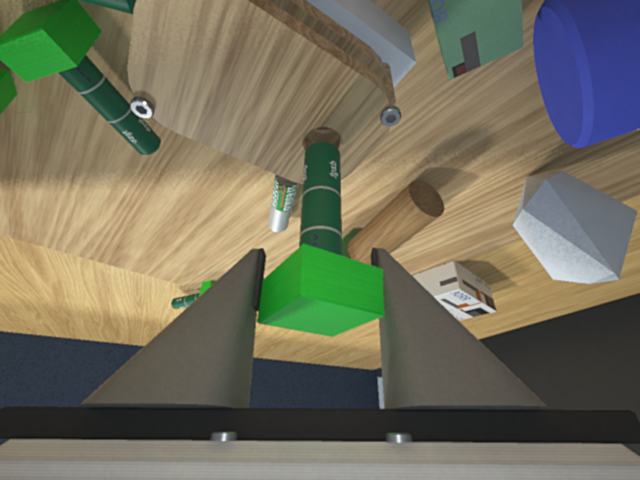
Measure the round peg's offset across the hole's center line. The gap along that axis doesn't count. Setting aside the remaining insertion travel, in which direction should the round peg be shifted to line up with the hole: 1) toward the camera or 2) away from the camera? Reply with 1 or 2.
1
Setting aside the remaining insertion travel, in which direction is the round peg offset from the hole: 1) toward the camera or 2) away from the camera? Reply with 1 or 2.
2
